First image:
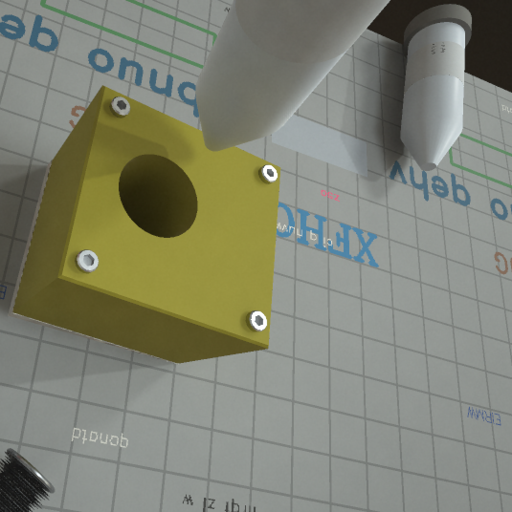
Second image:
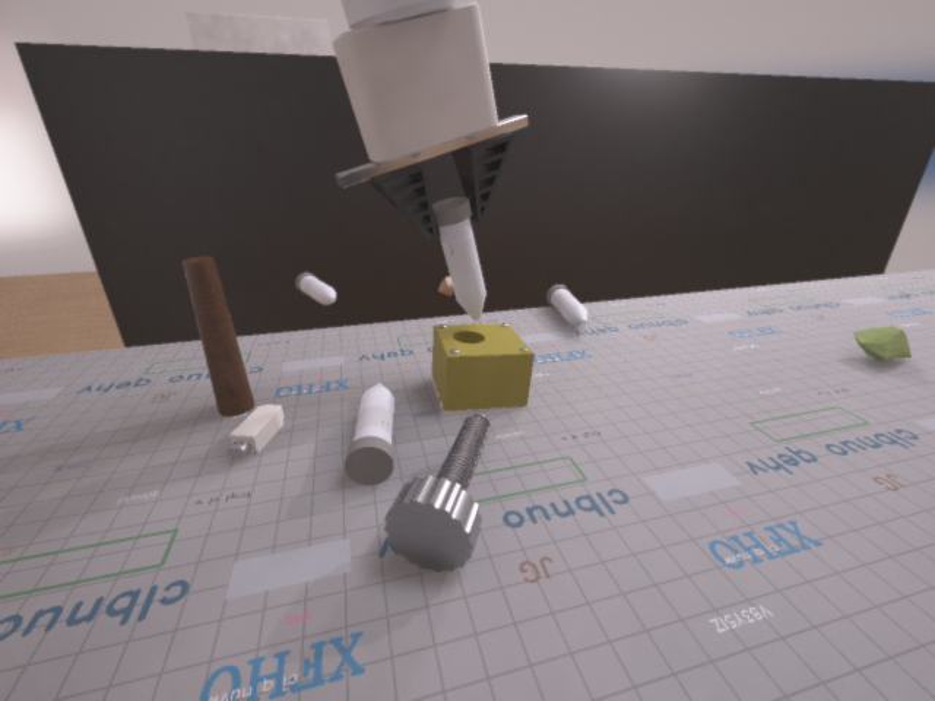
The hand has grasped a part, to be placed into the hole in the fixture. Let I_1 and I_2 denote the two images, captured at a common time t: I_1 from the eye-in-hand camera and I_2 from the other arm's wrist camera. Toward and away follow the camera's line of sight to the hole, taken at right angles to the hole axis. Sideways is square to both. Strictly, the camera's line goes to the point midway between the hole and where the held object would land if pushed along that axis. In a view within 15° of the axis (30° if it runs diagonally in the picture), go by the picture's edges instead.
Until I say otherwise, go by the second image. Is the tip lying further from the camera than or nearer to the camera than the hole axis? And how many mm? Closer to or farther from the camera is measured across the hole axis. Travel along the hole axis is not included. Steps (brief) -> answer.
The second image: tip at [476, 318], hole at [469, 337]
The first image: tip at [214, 142], hole at [159, 195]
Let g be the gap along the axis, d the offset away from the second image's camera, and s the offset to the right in the second image
s ≈ 4.5 mm
In the second image it looks 13.6 mm out along the axis: 0.93 g + 0.38 d = 13.6
In the first image it looks 18.5 mm out along the axis: 0.66 g + 0.71 d + 0.26 s = 18.5
Solving: g = 7.5 mm, d = 17.4 mm
Final answer: 17.4 mm further
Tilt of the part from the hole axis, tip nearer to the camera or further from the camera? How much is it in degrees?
11° further
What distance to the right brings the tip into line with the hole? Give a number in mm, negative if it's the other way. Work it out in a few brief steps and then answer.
Tip at [476, 318], hole at [469, 337]
Gap along the axis ≈ 7.6 mm
Pushed straight in, it lands at [476, 328]
Its miss has a component of 6.4 px to the right
Scale that way ≈ 1.4 px/mm
Offset = 6.4 / 1.4 = 4.6 mm
Final answer: -4.6
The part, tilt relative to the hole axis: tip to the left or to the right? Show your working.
Tip at [476, 318]
50 mm back along its center line: [461, 255]
If it were straight, that would be at [482, 249]
The difference has a component of 20.6 px to the left
At about 1.49 px/mm, that's 20.6 / 1.49 = 13.8 mm
Its back end leans asin(13.8 / 50) = 16° that way, so its tip points to the right
Final answer: right
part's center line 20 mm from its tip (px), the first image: [246, 91]
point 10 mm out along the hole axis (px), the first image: [182, 176]
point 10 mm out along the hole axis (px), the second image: [470, 323]
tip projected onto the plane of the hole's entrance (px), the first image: [196, 157]
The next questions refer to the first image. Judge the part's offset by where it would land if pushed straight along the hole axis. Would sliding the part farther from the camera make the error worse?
Yes
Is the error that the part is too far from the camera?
Yes
